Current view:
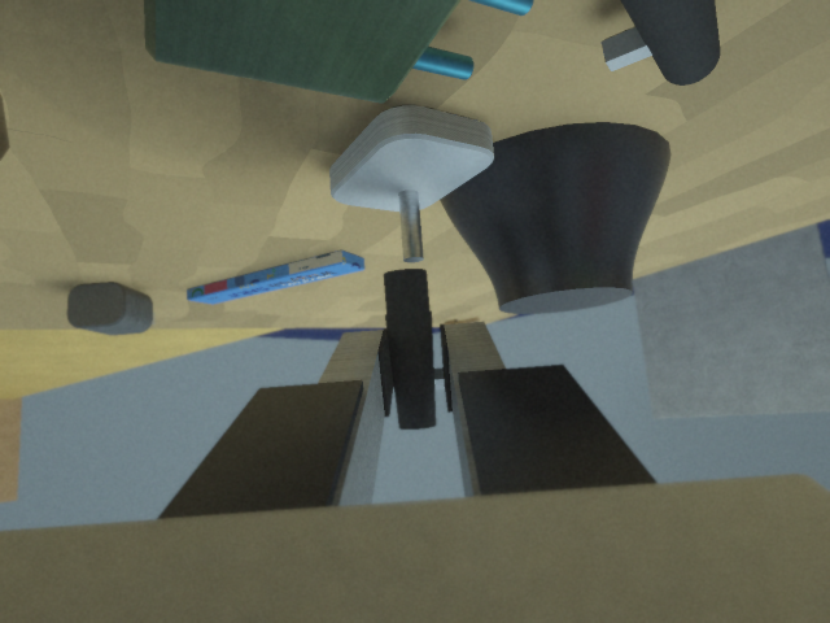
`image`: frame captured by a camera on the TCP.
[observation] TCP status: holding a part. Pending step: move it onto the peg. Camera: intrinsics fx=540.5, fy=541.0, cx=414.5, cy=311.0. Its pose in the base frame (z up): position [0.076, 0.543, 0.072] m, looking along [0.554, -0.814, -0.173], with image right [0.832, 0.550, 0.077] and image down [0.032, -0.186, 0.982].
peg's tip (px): (413, 259)
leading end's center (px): (405, 272)
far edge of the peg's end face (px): (413, 262)
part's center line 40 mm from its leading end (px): (416, 406)
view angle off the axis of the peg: 75°
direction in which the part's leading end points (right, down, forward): [-0.08, -0.99, 0.07]
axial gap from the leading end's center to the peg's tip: 3.0 mm
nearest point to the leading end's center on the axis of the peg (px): (414, 269)
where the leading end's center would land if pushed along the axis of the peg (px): (404, 262)
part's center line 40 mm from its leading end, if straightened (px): (415, 407)

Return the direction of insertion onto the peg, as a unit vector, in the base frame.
[0.00, 0.00, -1.00]

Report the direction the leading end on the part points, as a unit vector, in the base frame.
[-0.06, 0.08, -0.99]

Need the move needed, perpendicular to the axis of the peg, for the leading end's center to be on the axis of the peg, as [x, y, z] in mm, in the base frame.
[1.2, 3.2, 0.0]

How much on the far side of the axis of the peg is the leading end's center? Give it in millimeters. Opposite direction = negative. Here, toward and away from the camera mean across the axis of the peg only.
2.0
